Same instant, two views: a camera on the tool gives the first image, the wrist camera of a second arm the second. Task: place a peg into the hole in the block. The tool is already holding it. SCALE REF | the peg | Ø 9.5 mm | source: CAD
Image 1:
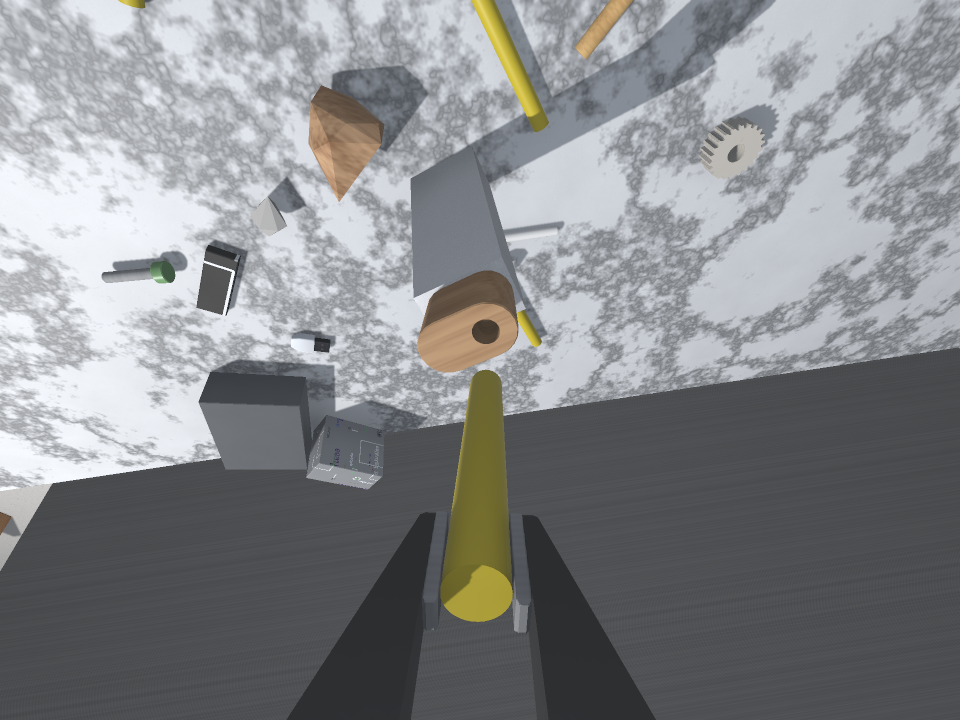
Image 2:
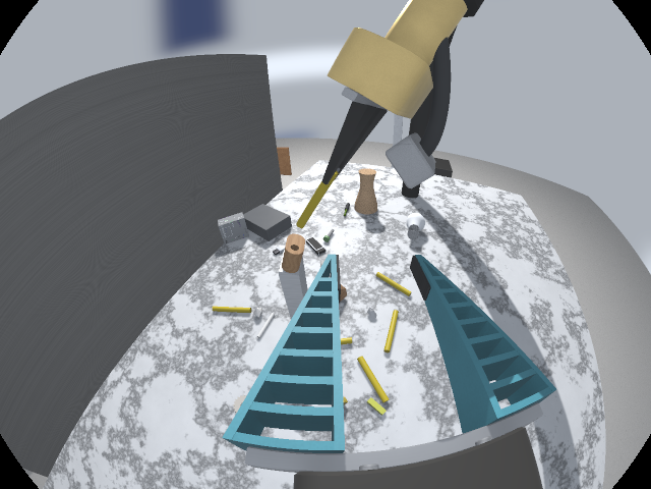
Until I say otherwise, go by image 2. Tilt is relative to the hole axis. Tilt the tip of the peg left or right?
Right
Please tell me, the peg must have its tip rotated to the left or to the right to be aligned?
To the right.
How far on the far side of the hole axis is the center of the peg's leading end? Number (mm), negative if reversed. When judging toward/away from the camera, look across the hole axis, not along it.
0.1
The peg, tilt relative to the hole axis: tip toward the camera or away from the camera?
away
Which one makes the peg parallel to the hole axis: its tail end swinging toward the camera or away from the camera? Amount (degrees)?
5° away
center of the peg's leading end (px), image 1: (486, 384)
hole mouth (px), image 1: (485, 331)
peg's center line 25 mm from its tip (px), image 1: (484, 420)
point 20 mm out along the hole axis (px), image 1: (486, 360)
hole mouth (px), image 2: (294, 247)
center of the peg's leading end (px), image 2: (300, 225)
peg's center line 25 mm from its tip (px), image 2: (309, 209)
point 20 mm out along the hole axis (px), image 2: (297, 234)
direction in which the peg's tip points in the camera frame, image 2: [-0.48, 0.62, 0.62]
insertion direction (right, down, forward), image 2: [-0.26, 0.75, 0.61]
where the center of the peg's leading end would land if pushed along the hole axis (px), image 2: (294, 247)
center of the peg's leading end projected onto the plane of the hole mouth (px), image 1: (485, 332)
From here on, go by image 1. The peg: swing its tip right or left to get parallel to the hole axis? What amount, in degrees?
1° left
